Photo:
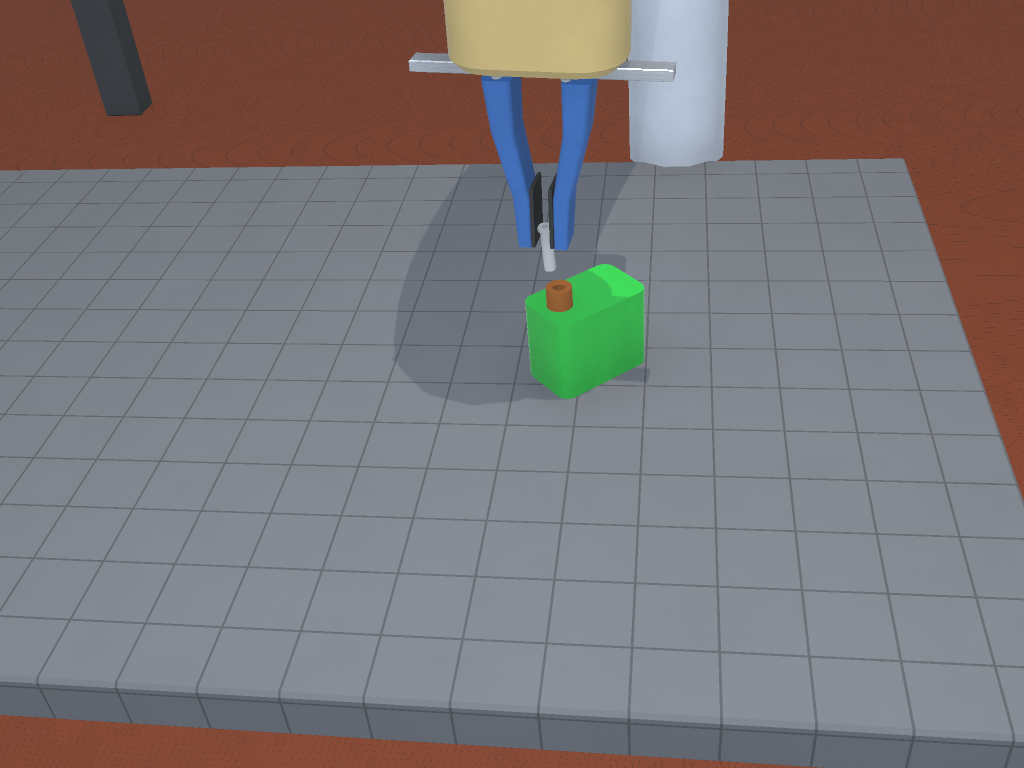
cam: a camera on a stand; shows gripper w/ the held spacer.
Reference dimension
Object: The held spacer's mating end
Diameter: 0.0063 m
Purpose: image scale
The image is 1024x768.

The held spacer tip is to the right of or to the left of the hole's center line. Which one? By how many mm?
Left, 4.1 mm
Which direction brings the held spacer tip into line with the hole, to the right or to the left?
Right
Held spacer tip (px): [550, 268]
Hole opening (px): [558, 286]
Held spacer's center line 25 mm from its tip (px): [545, 229]
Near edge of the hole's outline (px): [558, 289]
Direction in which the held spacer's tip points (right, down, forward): [0.12, 0.78, 0.61]
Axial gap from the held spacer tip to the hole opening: 12.7 mm
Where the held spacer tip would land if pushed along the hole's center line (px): [551, 288]
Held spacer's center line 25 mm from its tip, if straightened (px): [547, 228]
